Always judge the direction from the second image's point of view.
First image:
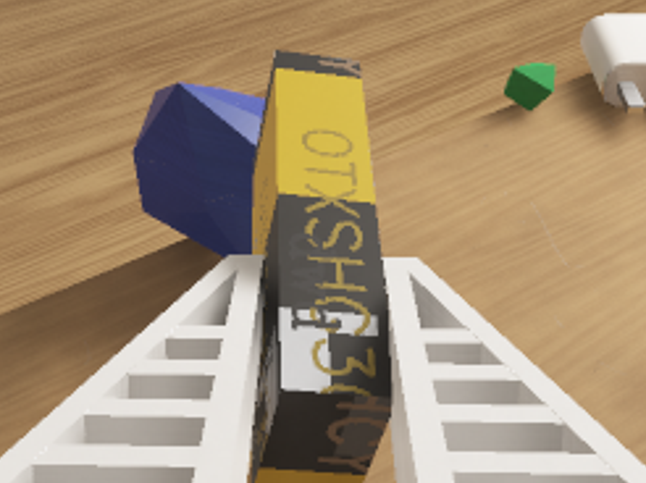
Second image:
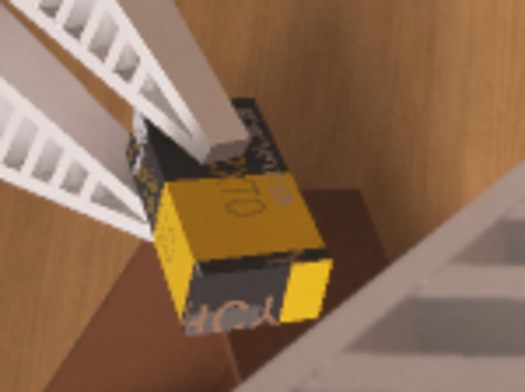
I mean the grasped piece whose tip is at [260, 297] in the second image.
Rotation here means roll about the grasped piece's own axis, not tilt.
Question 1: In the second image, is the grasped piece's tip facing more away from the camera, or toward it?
toward
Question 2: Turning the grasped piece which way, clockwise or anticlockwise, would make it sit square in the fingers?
clockwise
